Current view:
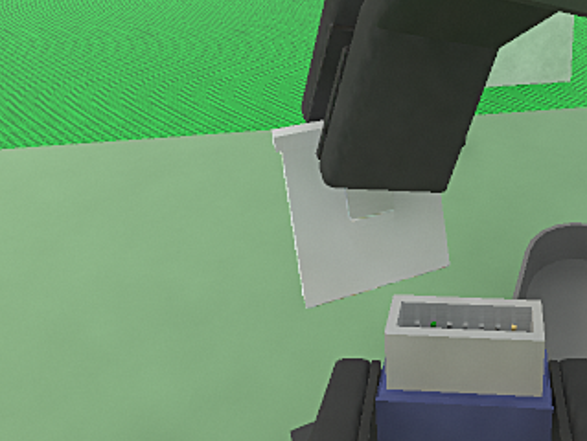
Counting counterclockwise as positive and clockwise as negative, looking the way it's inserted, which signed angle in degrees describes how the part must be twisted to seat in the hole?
-25°
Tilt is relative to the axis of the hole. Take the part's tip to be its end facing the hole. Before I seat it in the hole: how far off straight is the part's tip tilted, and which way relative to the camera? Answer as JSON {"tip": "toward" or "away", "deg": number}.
{"tip": "toward", "deg": 12}
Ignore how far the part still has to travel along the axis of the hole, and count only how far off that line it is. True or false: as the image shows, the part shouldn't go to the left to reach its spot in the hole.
True
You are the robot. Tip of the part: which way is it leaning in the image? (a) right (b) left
a
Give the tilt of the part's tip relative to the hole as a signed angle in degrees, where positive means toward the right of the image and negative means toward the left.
+6°
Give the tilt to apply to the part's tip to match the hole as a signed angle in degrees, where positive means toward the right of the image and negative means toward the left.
-6°
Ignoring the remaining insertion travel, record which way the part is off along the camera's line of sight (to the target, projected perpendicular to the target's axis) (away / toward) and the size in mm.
Toward, 3 mm
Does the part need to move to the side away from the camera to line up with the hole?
Yes
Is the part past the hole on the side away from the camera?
No
